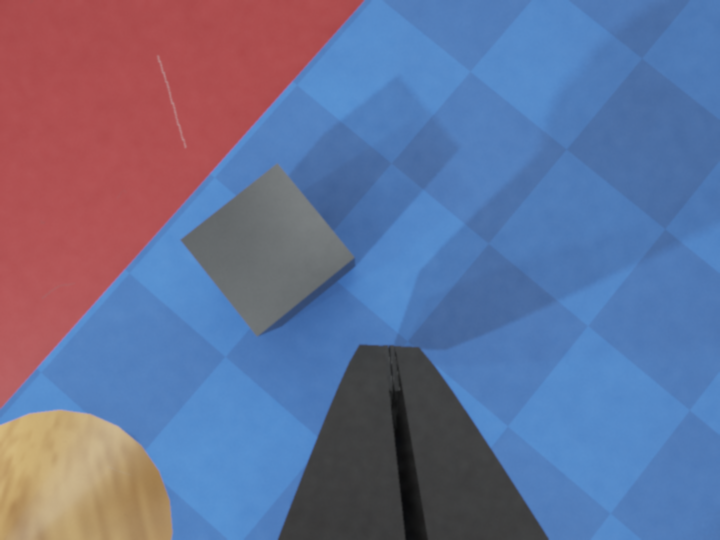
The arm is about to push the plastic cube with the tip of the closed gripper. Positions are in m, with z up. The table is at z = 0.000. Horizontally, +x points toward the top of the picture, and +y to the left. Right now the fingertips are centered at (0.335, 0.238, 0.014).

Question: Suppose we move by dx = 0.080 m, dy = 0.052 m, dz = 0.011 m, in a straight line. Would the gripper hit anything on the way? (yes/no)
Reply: yes

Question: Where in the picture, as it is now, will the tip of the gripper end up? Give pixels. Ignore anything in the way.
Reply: (207, 95)

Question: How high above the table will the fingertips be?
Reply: 0.025 m

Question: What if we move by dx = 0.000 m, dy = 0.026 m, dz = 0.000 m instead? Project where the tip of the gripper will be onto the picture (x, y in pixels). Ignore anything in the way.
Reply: (300, 368)

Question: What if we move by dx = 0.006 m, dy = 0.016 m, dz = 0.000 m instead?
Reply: (334, 348)

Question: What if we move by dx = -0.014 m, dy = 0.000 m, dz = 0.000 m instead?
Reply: (387, 414)
